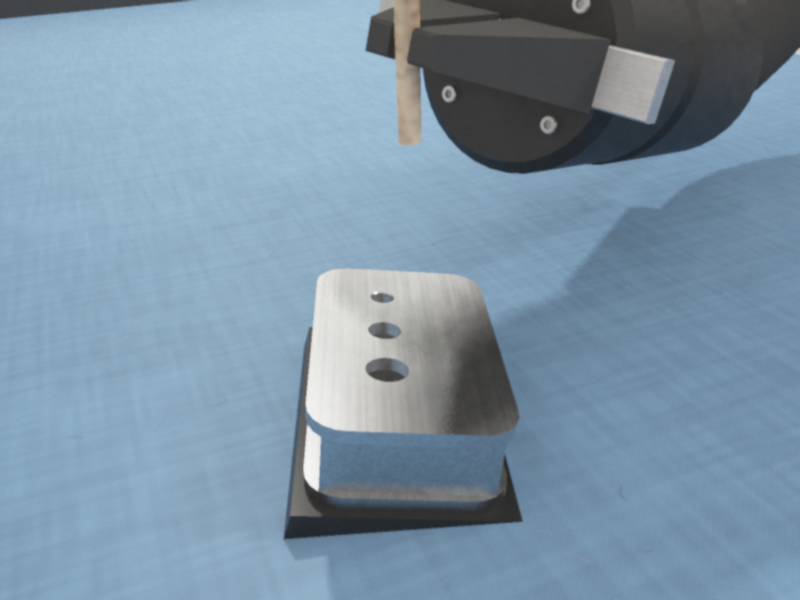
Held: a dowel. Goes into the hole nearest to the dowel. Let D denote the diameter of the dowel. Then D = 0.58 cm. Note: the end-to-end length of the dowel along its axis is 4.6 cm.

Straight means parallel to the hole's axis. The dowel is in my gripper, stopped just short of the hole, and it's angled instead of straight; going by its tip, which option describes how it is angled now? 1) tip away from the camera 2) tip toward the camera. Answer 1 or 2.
1

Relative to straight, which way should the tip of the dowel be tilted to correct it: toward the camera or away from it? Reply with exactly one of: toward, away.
toward

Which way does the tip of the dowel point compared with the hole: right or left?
Right

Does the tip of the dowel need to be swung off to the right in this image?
No.

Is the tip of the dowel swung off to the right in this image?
Yes.

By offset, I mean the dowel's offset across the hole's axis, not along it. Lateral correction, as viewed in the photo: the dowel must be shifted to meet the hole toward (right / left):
Left

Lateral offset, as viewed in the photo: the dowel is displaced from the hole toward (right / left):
Right
